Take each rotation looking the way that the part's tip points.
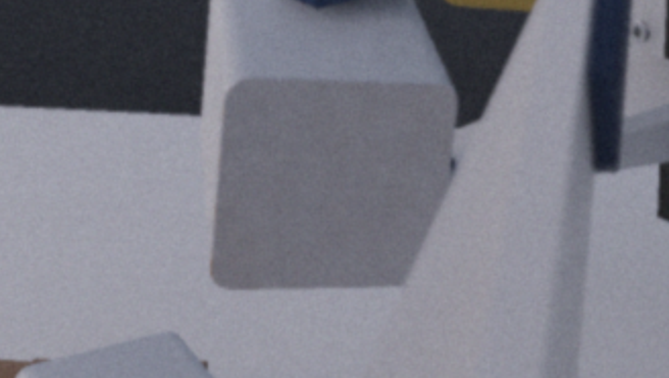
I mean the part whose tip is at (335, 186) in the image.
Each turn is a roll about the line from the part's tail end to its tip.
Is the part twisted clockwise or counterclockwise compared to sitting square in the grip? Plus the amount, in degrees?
counterclockwise, 6 degrees
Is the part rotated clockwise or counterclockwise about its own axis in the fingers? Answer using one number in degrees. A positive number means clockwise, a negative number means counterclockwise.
-6
